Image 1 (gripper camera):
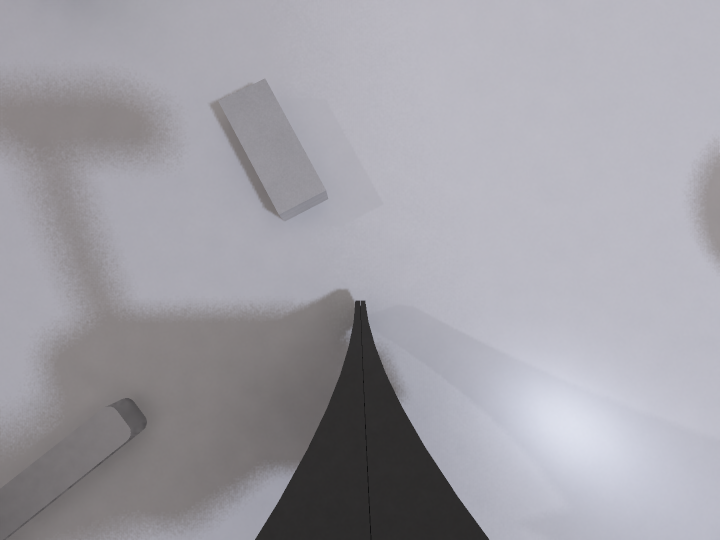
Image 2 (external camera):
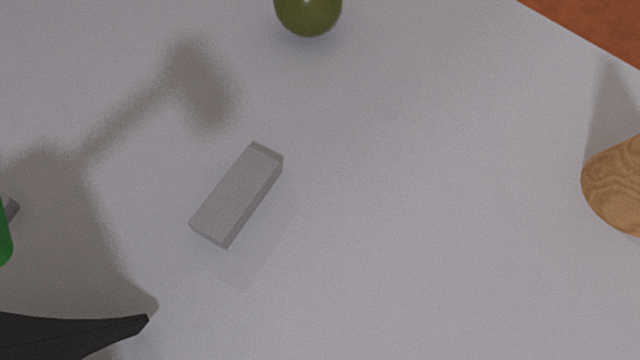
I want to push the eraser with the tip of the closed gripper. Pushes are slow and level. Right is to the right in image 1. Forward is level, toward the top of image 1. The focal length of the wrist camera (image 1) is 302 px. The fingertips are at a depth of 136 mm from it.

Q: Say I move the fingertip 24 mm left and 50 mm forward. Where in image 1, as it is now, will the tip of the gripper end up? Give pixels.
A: (307, 198)

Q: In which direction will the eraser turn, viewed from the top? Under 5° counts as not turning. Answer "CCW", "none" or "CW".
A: none
